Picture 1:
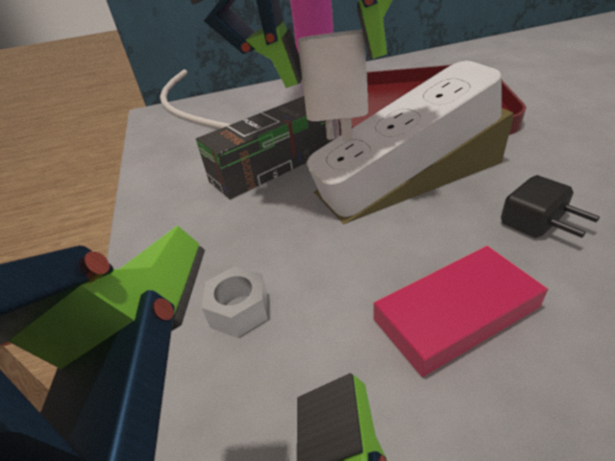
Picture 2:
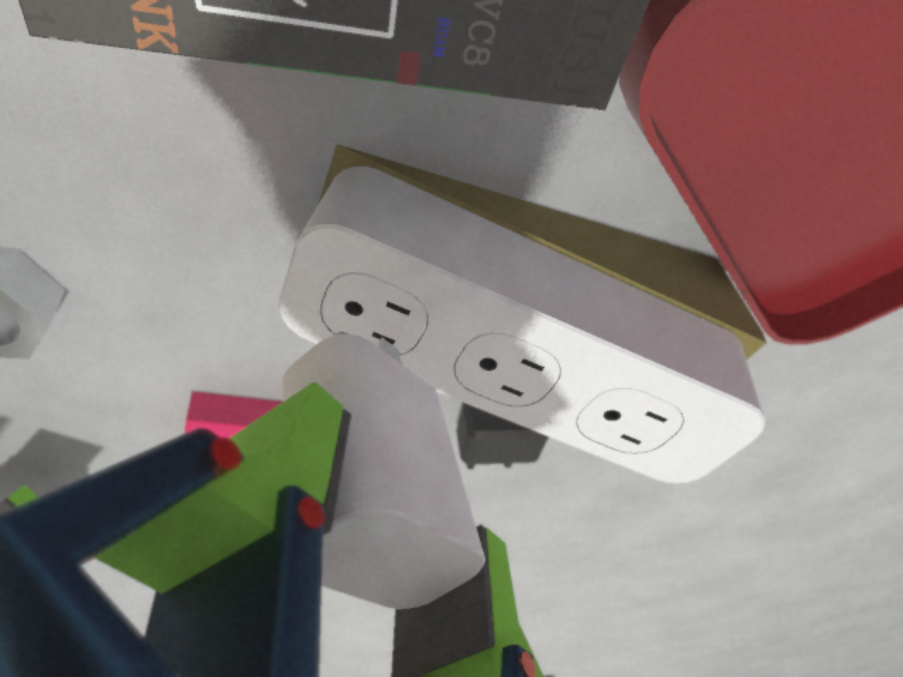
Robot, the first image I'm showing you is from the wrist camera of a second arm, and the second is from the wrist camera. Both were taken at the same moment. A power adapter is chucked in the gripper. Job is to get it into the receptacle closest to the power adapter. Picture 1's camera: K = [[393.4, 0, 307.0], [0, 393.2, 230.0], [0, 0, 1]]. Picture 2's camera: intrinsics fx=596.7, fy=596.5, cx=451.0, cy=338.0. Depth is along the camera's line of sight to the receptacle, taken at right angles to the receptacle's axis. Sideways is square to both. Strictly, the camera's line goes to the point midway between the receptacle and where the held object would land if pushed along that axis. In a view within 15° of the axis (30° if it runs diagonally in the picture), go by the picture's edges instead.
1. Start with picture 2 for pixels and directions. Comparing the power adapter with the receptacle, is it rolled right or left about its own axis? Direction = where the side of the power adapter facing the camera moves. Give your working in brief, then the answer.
Across its tip, its midline runs from (337, 364) to (377, 332)
Matched to the receptacle, that would run from (349, 368) to (365, 328)
So it's rolled about 29° right
=> Right

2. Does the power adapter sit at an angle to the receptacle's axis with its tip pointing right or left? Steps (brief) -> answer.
Tip at (357, 348)
50 mm back along its center line: (384, 514)
If it were straight, that would be at (292, 519)
The difference has a component of 83.5 px right
At about 5.03 px/mm, that's 83.5 / 5.03 = 16.6 mm
Its tail end leans asin(16.6 / 50) = 19° that way, so its tip points left
=> Left

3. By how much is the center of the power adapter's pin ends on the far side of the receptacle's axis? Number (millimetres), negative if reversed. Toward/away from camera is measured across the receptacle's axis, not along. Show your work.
Picture 2: tip at (357, 348), receptacle at (373, 316)
Picture 1: tip at (339, 137), receptacle at (347, 154)
Let g be the gap along the axis, d the offset away from picture 2's camera, and s the offset to the right in picture 2
s ≈ -1.1 mm
In picture 2 it looks 9.3 mm out along the axis: 0.68 g + 0.73 d = 9.3
In picture 1 it looks 12.0 mm out along the axis: 0.81 g - 0.54 d + 0.22 s = 12.0
Solving: g = 14.6 mm, d = -0.8 mm
=> -0.8

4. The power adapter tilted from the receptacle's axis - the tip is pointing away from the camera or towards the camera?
Away

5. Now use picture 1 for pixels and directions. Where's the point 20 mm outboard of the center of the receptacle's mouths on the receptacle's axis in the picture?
(339, 130)

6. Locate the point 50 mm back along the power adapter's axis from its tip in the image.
(332, 55)

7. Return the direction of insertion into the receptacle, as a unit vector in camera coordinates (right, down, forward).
[0.35, 0.64, 0.69]

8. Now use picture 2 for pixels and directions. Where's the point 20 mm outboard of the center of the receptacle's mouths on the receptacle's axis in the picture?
(355, 367)

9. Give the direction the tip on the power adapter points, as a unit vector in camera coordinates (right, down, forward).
[-0.22, -0.65, 0.73]

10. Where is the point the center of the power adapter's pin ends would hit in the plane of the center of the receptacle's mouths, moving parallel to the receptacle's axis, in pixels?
(370, 313)

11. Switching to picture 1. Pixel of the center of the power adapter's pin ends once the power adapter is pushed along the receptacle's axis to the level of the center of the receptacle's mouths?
(345, 154)

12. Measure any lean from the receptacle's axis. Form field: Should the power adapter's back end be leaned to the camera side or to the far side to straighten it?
The back end should be leaned 15° to the camera side.
